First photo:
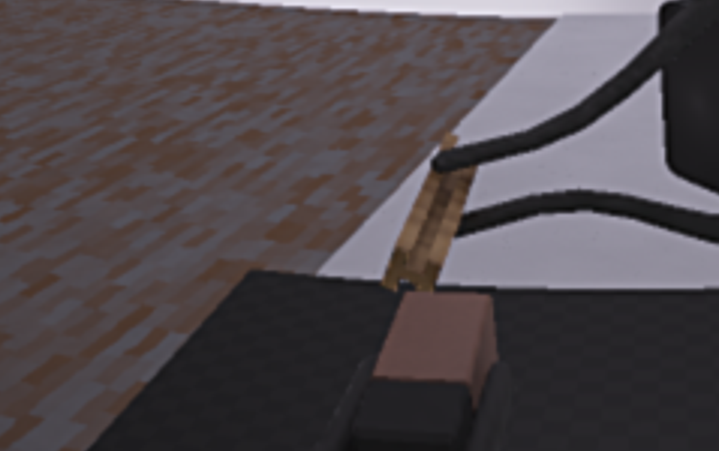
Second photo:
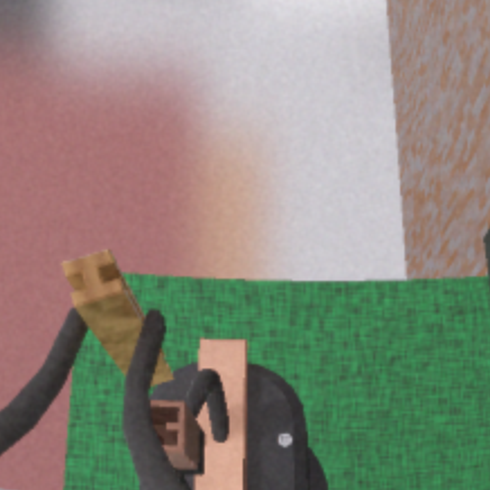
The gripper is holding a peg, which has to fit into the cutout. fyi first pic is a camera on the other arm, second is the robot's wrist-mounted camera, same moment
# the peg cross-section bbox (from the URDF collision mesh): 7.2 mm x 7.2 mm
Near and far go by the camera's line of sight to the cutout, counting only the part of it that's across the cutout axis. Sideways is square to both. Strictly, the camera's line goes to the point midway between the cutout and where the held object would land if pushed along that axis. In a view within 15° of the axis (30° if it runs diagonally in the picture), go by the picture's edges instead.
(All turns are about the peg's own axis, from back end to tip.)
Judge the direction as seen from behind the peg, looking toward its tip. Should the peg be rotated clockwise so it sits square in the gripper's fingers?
Yes
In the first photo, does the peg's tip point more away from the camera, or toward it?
Toward
